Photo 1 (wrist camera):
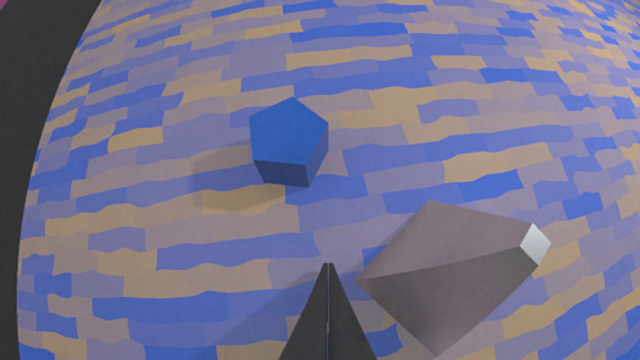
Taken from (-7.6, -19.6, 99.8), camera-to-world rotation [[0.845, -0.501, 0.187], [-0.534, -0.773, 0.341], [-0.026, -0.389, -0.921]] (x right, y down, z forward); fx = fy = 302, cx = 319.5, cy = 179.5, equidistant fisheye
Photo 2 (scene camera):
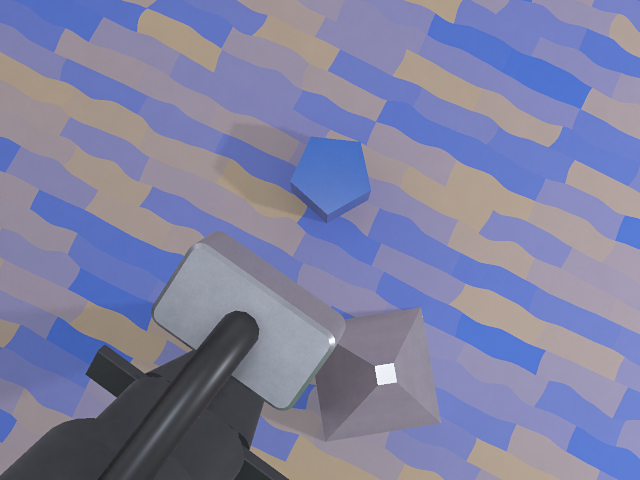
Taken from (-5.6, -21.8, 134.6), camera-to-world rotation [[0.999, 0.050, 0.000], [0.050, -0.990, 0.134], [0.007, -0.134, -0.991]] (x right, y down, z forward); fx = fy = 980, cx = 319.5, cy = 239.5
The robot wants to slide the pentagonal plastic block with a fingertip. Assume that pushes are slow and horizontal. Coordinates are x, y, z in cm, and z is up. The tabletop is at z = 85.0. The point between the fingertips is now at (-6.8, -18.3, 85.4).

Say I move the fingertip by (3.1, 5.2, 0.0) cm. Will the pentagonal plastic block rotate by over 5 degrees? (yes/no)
yes

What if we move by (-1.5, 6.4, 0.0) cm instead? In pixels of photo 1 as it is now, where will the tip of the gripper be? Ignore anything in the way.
(238, 179)

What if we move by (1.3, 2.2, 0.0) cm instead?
(325, 216)

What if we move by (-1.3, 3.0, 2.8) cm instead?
(260, 214)
